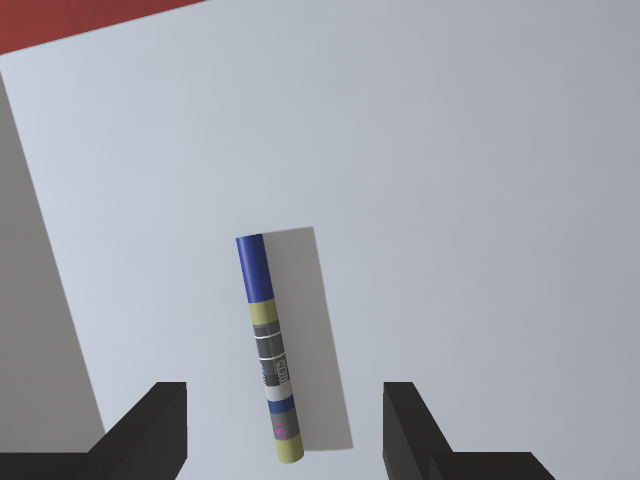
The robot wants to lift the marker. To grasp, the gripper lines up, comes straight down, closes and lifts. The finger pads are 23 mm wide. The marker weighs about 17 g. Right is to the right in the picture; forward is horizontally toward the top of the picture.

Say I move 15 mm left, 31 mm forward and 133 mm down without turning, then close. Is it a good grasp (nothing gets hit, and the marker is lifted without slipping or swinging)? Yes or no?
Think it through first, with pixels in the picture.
Open fingertips: [228, 267] and [325, 268]
Their height above the table: 3 mm
Way in: clear.
The fingers overlap it by 13 mm from their tips.
Width at the pads: 17 mm
Once gripped, the pads press on it head-on.
Weight: about 17 g
Center of mass: [270, 346], 49 mm horizontally from the middle of where it's gripped
The pads can hold that.
Answer: Yes
